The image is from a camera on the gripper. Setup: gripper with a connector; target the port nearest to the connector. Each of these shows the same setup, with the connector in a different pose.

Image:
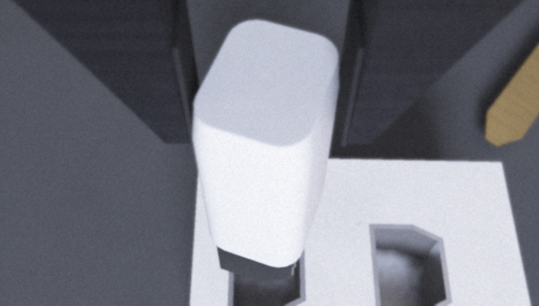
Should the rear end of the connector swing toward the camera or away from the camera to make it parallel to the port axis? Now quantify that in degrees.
5° toward

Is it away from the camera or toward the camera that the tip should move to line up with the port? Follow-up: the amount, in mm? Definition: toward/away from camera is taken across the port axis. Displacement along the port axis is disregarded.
2.3 mm toward

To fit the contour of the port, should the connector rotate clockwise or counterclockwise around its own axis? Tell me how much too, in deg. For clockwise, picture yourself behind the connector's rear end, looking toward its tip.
20° counterclockwise

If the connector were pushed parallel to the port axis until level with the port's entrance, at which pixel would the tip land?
[266, 256]

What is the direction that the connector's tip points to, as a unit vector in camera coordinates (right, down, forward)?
[0.00, 0.58, 0.81]

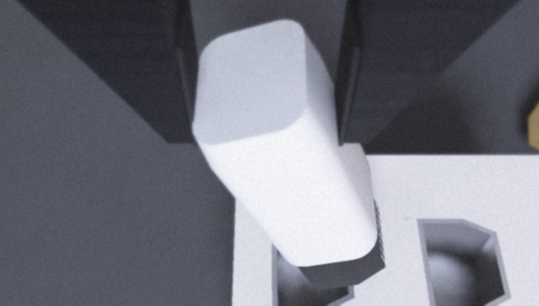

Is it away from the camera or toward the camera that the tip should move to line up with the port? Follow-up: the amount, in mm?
2.9 mm toward

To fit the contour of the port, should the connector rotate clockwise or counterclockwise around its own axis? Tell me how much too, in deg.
0°

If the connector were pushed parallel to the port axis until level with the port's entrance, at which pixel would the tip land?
[344, 257]

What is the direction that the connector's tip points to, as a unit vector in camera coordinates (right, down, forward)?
[0.35, 0.58, 0.74]

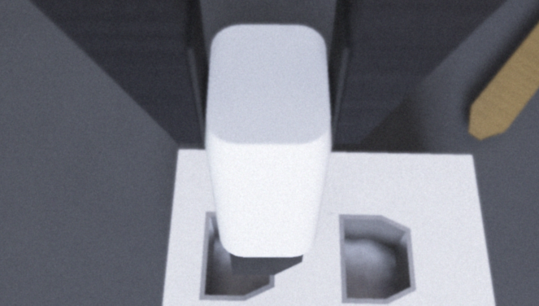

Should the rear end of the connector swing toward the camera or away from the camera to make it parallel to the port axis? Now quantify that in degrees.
4° toward

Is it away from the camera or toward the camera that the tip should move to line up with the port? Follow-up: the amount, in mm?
0.8 mm away

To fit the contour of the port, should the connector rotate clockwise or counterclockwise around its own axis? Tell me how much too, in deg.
1° clockwise

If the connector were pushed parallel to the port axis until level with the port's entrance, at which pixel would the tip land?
[267, 255]

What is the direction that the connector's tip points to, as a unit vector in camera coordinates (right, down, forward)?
[0.00, 0.55, 0.83]

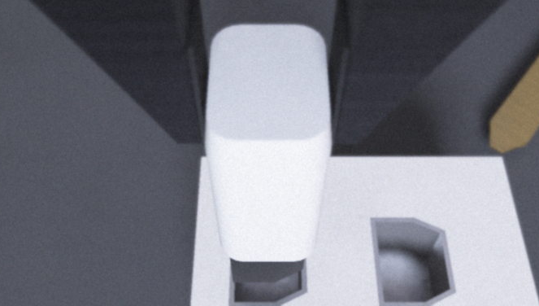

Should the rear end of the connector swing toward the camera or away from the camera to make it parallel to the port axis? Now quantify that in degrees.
0°

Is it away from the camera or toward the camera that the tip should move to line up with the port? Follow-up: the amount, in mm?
0.0 mm

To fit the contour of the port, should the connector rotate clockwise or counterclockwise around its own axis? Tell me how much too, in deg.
0°

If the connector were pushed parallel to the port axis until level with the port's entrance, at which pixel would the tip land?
[268, 260]

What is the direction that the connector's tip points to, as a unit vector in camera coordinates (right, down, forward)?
[0.00, 0.58, 0.81]

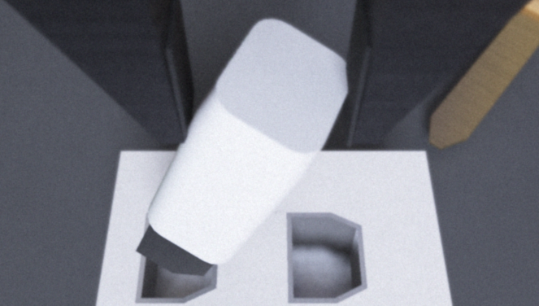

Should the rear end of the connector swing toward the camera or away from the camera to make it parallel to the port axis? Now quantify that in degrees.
7° away

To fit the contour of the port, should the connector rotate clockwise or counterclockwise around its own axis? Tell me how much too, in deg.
24° counterclockwise

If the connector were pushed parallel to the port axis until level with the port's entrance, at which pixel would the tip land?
[192, 254]

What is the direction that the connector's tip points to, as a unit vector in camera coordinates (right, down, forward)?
[-0.36, 0.54, 0.76]

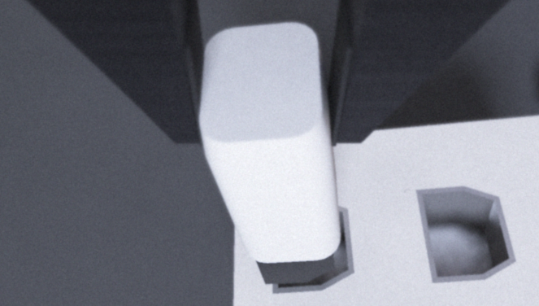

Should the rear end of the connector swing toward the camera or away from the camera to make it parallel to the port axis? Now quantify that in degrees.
0°

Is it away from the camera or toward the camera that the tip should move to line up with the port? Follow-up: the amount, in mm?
0.6 mm away

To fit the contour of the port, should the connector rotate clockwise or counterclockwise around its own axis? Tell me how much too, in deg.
1° counterclockwise

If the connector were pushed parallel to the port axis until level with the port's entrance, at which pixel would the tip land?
[300, 247]

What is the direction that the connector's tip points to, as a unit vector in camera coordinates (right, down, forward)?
[0.14, 0.58, 0.80]

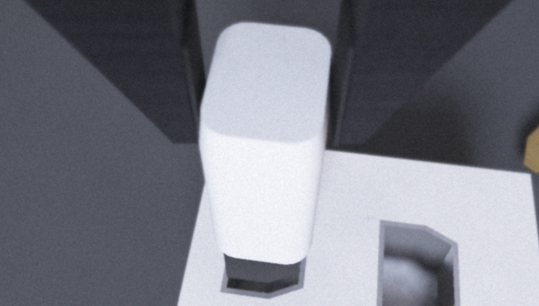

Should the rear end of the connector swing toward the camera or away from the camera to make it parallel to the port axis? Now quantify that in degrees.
0°

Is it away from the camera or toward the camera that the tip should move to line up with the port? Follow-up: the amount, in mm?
0.0 mm

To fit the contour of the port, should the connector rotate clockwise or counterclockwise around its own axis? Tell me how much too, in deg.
0°

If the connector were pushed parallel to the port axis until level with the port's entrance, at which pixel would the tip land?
[268, 250]

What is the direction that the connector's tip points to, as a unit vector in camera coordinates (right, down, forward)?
[0.00, 0.58, 0.81]

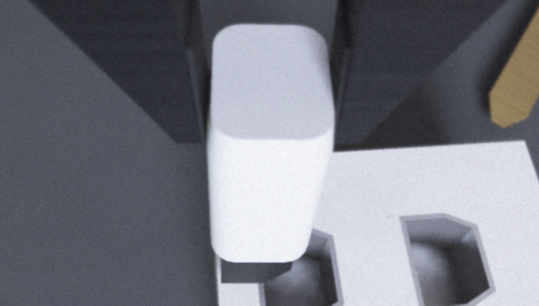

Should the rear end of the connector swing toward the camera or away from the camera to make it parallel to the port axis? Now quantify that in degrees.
4° toward

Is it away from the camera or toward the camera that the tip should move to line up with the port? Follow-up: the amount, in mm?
3.5 mm toward

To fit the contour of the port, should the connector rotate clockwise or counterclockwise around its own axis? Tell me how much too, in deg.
5° counterclockwise

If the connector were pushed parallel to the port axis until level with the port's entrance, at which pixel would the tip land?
[255, 243]

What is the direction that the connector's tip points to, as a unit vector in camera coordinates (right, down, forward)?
[-0.06, 0.59, 0.81]
